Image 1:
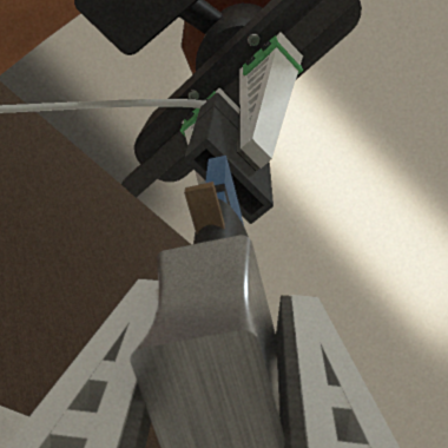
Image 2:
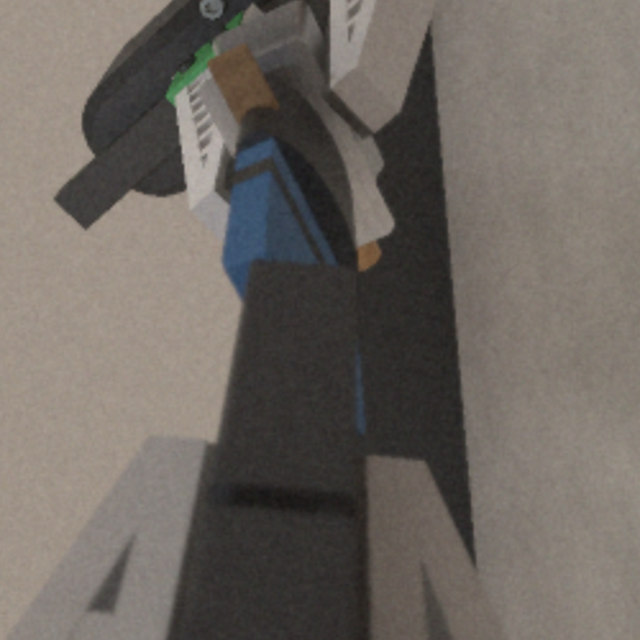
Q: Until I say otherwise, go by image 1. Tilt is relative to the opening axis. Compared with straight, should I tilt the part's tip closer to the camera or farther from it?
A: Closer to the camera.
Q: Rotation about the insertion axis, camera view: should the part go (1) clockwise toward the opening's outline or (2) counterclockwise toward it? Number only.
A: 2
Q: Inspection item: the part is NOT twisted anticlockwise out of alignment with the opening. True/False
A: True
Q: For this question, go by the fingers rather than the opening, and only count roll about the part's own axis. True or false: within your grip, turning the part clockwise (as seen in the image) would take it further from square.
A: False
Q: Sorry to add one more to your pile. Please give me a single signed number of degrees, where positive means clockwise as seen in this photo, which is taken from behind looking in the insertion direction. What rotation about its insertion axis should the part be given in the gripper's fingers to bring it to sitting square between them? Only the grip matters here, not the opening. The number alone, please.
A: 17.8
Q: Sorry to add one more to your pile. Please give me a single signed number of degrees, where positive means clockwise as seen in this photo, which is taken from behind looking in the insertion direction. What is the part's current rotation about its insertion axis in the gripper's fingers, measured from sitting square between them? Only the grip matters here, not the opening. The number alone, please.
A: -17.8
